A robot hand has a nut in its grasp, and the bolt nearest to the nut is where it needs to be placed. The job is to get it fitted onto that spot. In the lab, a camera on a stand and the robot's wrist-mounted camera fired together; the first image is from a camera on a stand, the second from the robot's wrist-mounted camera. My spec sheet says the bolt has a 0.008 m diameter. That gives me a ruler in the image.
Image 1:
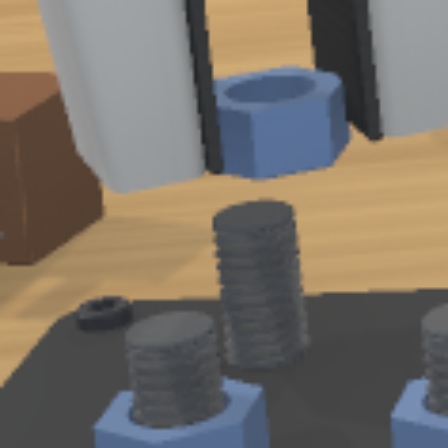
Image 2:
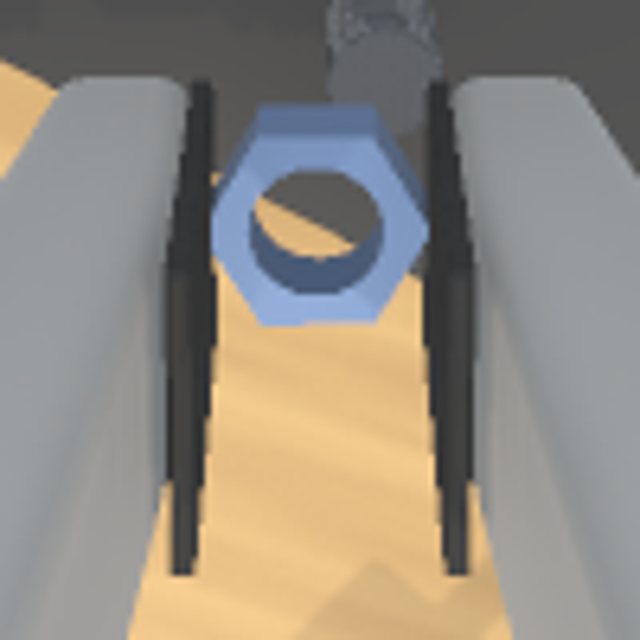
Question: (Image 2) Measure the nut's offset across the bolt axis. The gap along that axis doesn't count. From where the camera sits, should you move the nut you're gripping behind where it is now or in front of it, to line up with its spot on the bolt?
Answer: In front
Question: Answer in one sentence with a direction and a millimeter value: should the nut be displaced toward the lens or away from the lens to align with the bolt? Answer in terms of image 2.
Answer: It should be displaced 6.7 mm toward the lens.
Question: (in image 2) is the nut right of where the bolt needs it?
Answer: no
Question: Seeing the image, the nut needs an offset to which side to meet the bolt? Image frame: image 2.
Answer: The right
